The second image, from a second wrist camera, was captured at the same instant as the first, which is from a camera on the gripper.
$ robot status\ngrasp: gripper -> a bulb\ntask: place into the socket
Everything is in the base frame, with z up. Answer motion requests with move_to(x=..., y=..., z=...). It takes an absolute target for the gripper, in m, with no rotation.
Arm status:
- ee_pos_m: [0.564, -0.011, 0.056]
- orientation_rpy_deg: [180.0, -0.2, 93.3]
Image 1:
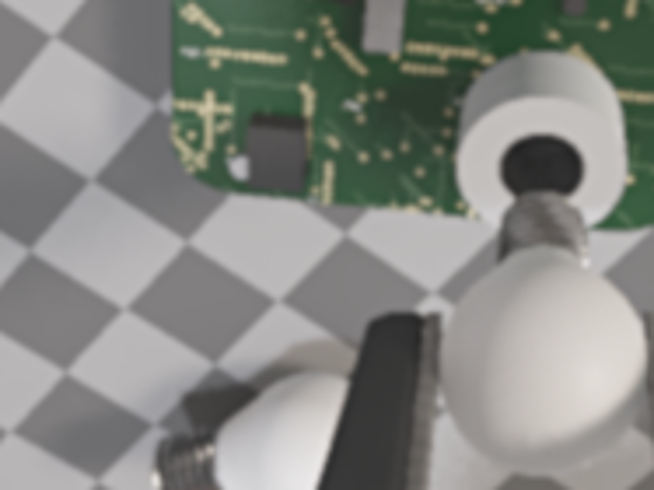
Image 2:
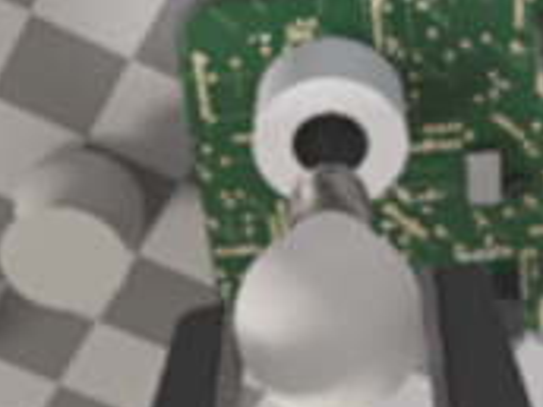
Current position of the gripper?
[0.564, -0.011, 0.056]

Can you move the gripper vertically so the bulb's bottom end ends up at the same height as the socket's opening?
move_to(x=0.564, y=-0.011, z=0.043)

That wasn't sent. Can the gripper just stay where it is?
move_to(x=0.564, y=-0.011, z=0.056)
